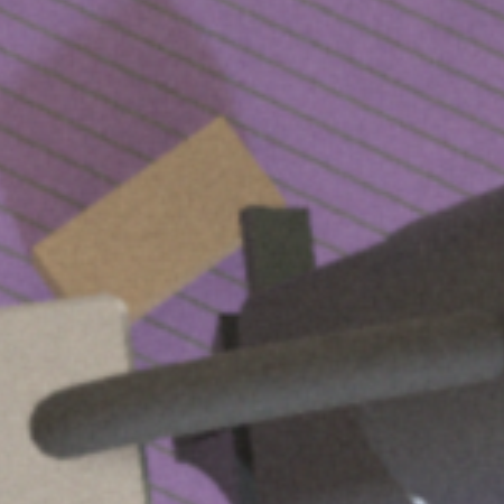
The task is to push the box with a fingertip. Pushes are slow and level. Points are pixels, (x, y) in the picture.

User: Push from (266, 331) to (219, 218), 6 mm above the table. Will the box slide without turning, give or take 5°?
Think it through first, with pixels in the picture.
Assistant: In the picture, it goes mostly up.
The center of mass is at (156, 234). Projected to the push's height, it's at (155, 239).
The push's line passes right of the center of mass.
Pushing up, right of the center of mass, turns it counterclockwise.
Answer: No
